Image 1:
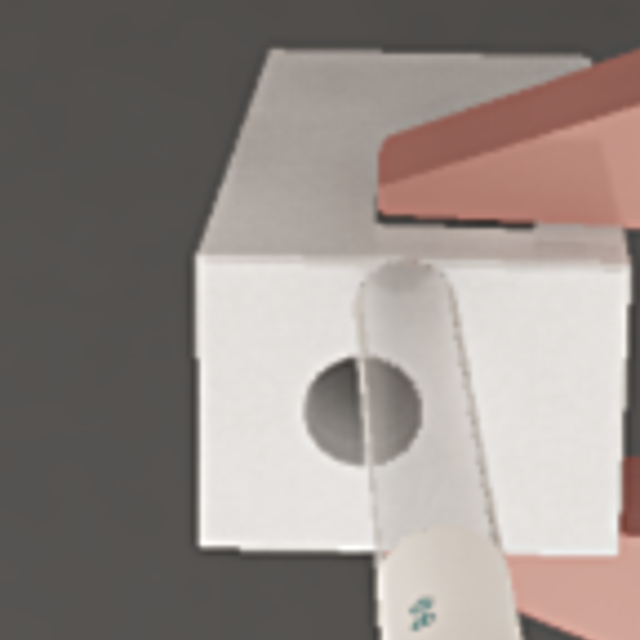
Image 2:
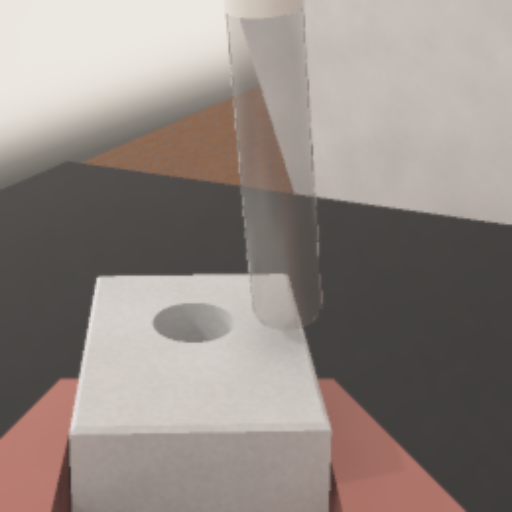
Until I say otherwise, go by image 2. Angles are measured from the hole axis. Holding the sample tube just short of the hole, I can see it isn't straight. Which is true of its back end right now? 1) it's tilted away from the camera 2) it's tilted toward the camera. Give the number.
2

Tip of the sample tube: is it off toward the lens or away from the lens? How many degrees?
Away from the lens, 6°

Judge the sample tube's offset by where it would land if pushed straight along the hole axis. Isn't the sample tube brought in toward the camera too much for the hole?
Yes

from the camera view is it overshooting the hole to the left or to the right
to the right

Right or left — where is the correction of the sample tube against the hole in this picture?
Left

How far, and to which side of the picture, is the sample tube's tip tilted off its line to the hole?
5° to the right
